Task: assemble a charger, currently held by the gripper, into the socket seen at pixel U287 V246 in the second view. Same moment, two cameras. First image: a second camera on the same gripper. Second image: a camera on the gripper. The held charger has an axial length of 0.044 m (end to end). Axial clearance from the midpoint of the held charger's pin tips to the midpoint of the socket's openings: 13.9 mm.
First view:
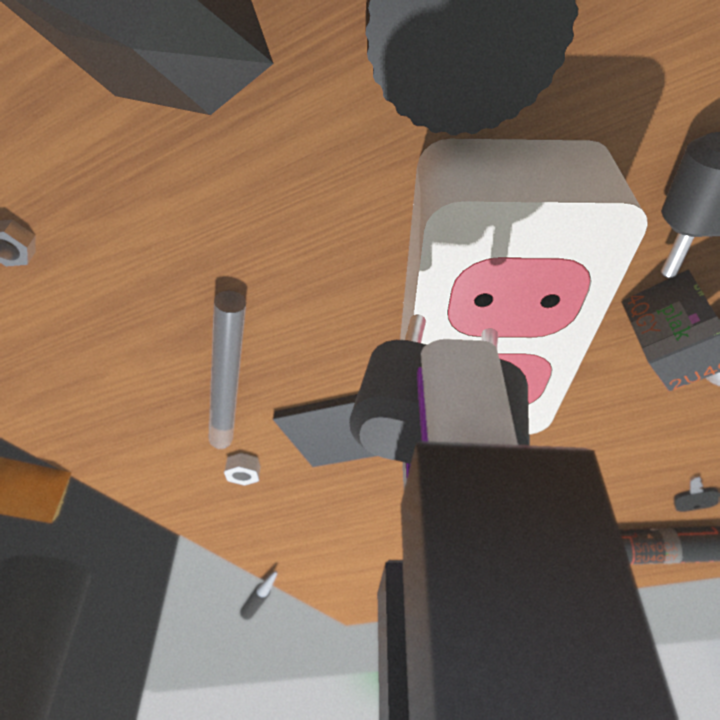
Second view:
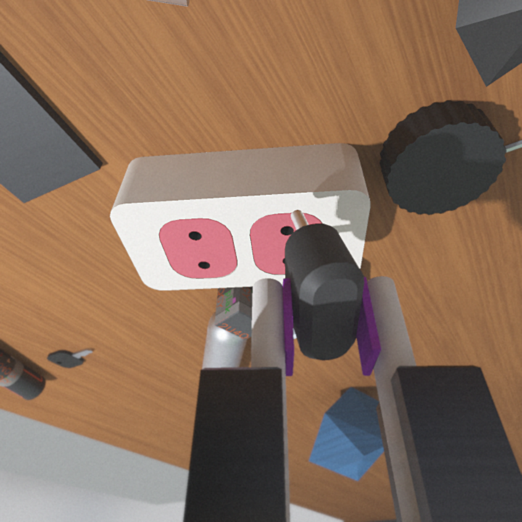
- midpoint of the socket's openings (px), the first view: (516, 300)
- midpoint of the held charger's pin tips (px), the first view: (453, 326)
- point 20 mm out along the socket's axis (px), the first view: (530, 353)
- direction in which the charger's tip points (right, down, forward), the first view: [0.22, -0.61, 0.76]
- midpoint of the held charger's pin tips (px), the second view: (296, 237)
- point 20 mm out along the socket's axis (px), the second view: (289, 284)
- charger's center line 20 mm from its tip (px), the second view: (310, 270)
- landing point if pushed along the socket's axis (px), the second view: (294, 211)
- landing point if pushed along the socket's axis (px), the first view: (448, 291)
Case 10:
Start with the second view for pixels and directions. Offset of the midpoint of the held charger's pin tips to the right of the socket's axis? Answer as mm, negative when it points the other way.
4
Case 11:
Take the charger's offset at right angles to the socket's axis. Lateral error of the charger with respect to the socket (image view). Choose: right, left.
Right
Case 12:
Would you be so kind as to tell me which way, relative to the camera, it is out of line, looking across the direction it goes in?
Toward the camera
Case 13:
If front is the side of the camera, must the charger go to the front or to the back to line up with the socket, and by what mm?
To the back, 20 mm.
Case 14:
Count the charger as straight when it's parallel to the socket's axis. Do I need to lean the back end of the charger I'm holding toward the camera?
No.
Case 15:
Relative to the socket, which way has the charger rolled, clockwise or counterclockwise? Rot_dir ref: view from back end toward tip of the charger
clockwise
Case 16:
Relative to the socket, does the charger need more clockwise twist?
No.
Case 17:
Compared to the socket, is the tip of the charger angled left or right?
Left.
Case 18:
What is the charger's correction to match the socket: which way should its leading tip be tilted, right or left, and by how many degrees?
Right, 11 degrees
